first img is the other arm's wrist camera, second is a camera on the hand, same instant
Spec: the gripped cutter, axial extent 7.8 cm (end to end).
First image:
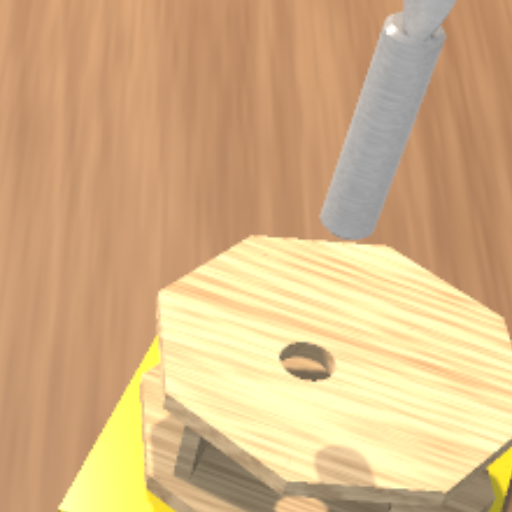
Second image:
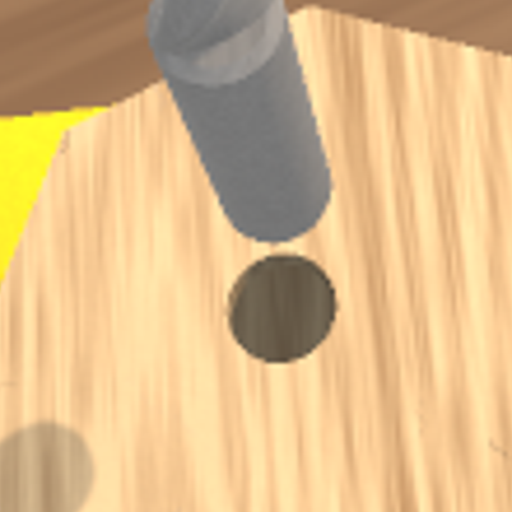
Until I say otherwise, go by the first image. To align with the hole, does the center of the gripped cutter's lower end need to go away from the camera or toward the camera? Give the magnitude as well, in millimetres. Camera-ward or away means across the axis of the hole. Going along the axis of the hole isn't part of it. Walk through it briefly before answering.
The first image: leading end at [346, 225], hole at [307, 361]
The second image: leading end at [277, 191], hole at [281, 307]
Let g be the gap along the axis, d the offset away from the first image's camera, and s the offset to the right in the first image
s ≈ -0.7 mm
In the first image it looks 21.6 mm out along the axis: 0.77 g + 0.64 d = 21.6
In the second image it looks 2.1 mm across the axis (right is positive): 0.99 d - 0.13 s = 2.1
Solving: g = 26.4 mm, d = 2.0 mm
Answer: 2.0 mm toward

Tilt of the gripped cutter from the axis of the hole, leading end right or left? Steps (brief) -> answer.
Leading end at [346, 225]
30 mm back along its center line: [405, 56]
If it were straight, that would be at [400, 51]
The difference has a component of 6.3 px right
At about 7.22 px/mm, that's 6.3 / 7.22 = 0.9 mm
Its back end leans asin(0.9 / 30) = 2° that way, so its leading end points left
Answer: left
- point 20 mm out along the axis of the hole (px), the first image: [337, 267]
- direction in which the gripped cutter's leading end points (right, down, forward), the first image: [-0.11, 0.61, 0.78]
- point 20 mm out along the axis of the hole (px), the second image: [259, 232]
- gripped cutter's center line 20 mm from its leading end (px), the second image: [244, 99]
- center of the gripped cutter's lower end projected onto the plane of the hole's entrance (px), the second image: [303, 295]
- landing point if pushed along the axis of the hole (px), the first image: [306, 352]
